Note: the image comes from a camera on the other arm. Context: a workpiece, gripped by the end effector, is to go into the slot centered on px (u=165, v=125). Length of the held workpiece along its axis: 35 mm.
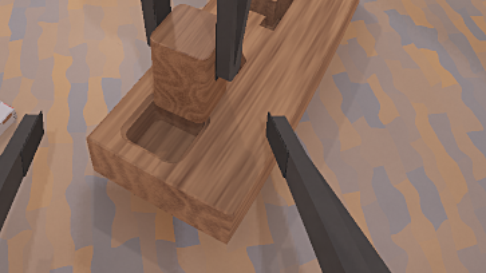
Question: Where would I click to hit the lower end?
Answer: (190, 95)

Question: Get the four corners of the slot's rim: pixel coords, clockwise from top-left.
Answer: (156, 92), (208, 117), (175, 162), (121, 133)

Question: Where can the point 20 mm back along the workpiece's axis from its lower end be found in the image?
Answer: (191, 60)

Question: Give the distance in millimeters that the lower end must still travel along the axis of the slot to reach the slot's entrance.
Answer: 0 mm

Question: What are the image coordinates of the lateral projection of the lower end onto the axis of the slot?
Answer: (165, 125)

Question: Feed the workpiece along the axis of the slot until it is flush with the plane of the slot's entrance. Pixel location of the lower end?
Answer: (190, 95)

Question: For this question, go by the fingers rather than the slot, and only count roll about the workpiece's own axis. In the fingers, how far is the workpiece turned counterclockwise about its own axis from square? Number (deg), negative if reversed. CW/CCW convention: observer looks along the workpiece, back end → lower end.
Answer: 2

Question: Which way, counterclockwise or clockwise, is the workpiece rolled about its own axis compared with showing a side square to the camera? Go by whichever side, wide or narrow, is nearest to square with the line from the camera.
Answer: Clockwise

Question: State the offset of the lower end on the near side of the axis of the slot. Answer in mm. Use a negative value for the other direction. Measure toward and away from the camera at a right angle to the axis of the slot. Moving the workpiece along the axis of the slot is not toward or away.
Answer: -15

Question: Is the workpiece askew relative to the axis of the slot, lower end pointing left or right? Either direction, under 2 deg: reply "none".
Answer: none

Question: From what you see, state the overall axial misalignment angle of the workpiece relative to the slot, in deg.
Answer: 0 deg
